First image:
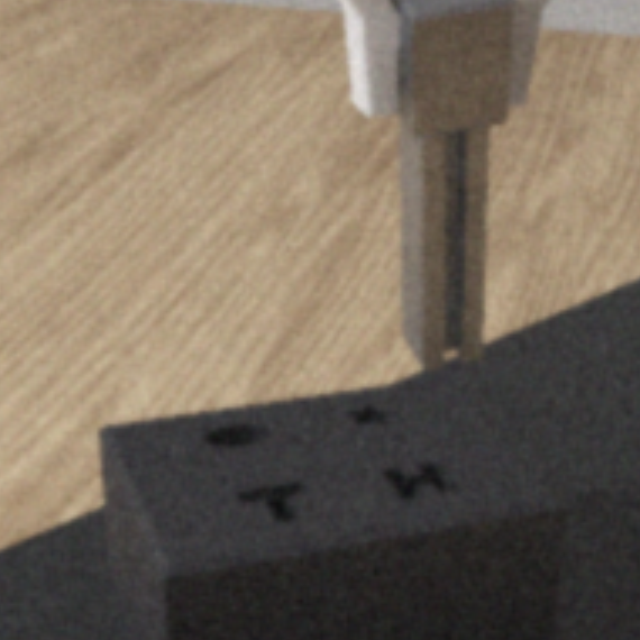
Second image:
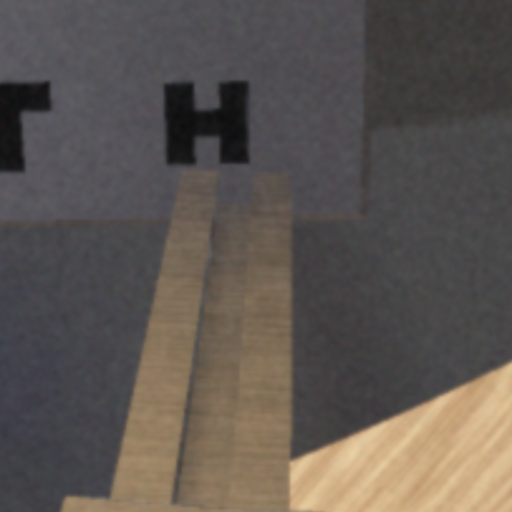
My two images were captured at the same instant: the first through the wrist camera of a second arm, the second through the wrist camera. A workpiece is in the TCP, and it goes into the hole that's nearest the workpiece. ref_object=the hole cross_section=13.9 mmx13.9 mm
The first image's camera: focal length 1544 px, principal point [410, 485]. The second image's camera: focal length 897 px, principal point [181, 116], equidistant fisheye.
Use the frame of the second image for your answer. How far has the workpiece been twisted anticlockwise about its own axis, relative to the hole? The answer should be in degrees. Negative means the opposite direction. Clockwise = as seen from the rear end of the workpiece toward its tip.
-1

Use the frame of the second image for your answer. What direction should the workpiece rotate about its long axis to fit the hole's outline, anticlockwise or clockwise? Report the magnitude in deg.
1 degree anticlockwise

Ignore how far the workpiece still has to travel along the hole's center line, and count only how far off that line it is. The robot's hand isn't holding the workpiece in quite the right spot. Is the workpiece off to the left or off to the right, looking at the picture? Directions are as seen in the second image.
It's off to the right.

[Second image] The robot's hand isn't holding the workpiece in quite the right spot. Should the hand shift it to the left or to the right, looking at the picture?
It should shift it to the left.

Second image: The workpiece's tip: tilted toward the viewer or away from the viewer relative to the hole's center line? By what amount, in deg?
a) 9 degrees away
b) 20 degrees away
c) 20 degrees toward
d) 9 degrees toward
d

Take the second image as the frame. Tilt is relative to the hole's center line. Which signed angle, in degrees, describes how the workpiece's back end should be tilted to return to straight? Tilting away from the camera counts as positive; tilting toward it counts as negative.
-9°

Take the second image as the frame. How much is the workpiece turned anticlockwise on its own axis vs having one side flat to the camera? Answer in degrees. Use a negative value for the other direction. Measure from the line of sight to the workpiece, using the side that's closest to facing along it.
+4

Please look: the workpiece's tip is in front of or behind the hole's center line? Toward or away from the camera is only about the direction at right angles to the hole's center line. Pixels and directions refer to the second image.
behind

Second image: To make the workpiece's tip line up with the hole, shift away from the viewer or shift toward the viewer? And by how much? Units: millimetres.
4 mm toward
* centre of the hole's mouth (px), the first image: [420, 480]
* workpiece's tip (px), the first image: [442, 346]
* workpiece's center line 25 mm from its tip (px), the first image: [442, 246]
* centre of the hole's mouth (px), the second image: [207, 123]
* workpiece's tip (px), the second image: [235, 217]
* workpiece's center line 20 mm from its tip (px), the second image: [226, 311]
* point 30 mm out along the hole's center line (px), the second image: [213, 181]
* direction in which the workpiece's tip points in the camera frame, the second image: [0.10, -0.41, 0.90]
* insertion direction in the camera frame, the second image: [0.00, -0.25, 0.97]
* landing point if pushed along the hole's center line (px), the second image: [223, 143]
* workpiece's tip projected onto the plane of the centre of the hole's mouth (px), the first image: [436, 485]
